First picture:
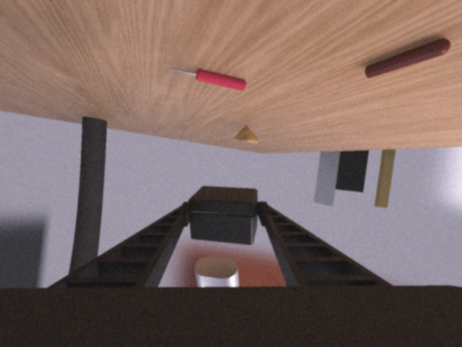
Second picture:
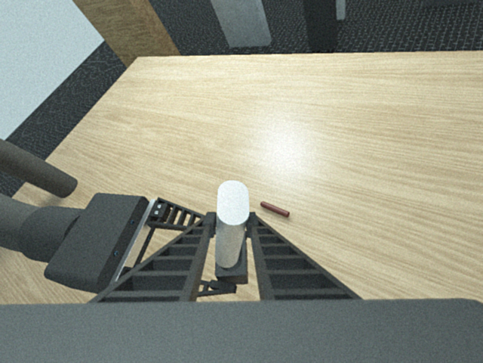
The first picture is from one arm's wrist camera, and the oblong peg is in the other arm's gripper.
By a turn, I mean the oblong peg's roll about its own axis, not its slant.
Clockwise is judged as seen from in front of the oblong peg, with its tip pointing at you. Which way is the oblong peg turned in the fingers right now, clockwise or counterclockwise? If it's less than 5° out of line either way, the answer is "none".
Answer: none
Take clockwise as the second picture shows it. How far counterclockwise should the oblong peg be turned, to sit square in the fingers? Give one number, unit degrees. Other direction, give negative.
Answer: 0
